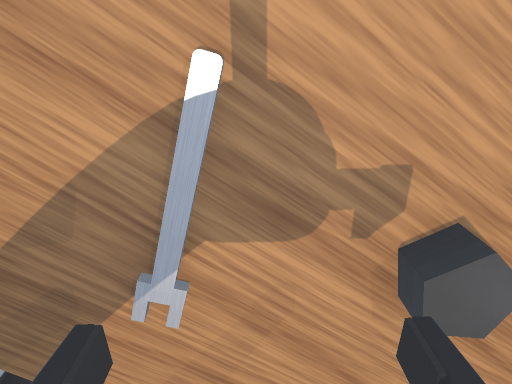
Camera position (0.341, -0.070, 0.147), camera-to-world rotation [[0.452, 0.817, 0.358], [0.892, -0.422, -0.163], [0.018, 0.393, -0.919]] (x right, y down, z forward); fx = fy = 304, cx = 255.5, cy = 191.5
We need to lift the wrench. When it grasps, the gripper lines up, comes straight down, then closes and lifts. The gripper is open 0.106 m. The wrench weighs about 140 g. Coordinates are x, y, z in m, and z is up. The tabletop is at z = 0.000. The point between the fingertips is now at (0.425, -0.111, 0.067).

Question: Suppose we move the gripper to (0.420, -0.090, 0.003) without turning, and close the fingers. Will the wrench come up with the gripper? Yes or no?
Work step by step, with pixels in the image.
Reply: Open fingertips: (186, 223) and (382, 220)
Their height above the table: 0.003 m
Way in: a finger hits the wrench at (178, 212).
Answer: No
